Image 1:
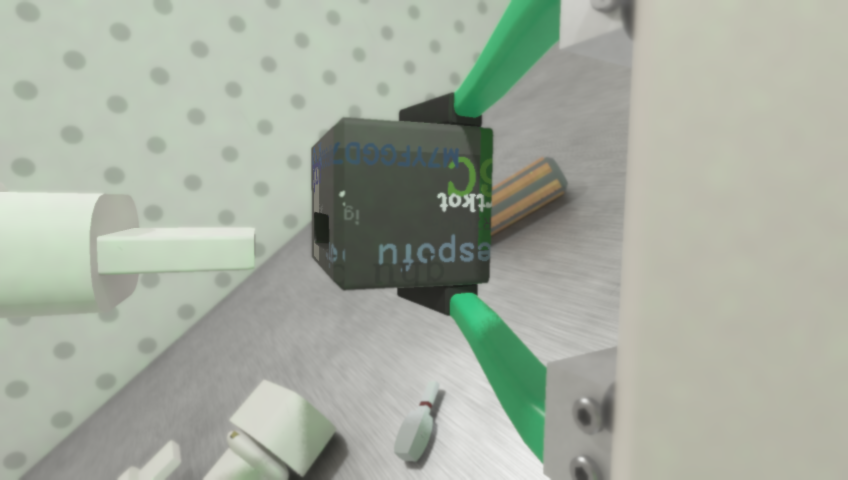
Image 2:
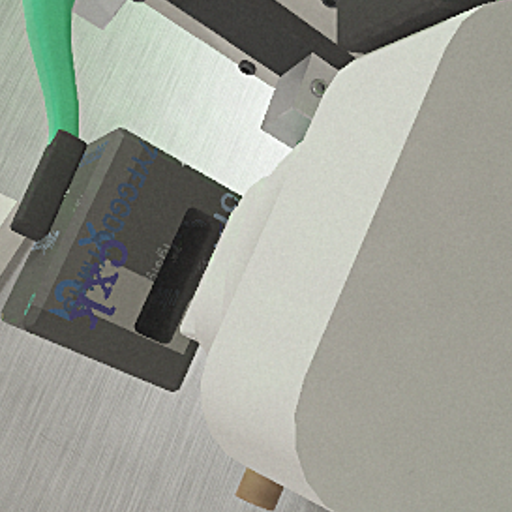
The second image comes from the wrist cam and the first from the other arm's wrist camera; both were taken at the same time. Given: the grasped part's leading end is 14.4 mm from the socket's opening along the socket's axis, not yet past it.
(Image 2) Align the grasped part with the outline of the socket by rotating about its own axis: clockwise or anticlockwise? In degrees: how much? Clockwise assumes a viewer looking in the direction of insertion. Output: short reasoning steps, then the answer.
Across its tip, its midline runs from (194, 336) to (248, 216)
Matched to the socket, that would run from (194, 336) to (248, 216)
So it's rolled about 0°
So: 0°
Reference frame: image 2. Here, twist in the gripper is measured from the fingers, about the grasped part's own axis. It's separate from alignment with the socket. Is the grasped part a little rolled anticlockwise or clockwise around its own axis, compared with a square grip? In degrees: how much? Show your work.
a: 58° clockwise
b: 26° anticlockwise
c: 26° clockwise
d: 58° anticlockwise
Across its tip, its midline runs from (194, 336) to (248, 216)
Square in the fingers, that would run from (221, 342) to (220, 208)
So it's rolled about 26° clockwise
So: c
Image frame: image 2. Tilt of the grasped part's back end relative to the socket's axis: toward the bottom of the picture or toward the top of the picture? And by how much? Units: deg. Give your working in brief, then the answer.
Tip at (221, 276)
50 mm back along its center line: (347, 279)
If it were straight, that would be at (347, 279)
The difference has a component of 0.2 px toward the bottom of the picture
At about 7.14 px/mm, that's 0.2 / 7.14 = 0.0 mm
Its back end leans asin(0.0 / 50) = 0° that way
So: 0°
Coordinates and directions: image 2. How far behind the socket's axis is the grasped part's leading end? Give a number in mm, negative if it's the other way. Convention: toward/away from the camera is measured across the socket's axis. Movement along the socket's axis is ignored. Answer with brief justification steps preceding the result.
Image 2: tip at (221, 276), socket at (179, 275)
Image 1: tip at (254, 246), socket at (320, 230)
Let g be the gap along the axis, d the offset away from image 2's camera, and s the offset downward in image 2
s ≈ -0.2 mm
In image 2 it looks 7.9 mm out along the axis: 0.3 g + 0.95 d = 7.9
In image 1 it looks 14.2 mm out along the axis: 0.99 g - 0.04 d + 0.11 s = 14.2
Solving: g = 14.5 mm, d = 3.7 mm
So: 3.7
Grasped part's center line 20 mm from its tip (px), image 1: (151, 248)
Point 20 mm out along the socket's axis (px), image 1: (227, 231)
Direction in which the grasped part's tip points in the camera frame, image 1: [0.94, -0.01, 0.33]
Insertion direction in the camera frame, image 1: [0.94, -0.01, 0.34]
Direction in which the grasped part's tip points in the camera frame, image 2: [-0.50, -0.09, 0.86]
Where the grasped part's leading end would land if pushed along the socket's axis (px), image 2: (196, 275)
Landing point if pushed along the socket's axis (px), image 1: (321, 245)
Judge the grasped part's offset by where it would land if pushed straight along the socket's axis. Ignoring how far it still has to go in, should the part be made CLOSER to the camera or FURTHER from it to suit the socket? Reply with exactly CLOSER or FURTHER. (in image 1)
FURTHER
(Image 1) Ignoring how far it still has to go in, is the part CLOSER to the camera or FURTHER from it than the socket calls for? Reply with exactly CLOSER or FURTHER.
CLOSER
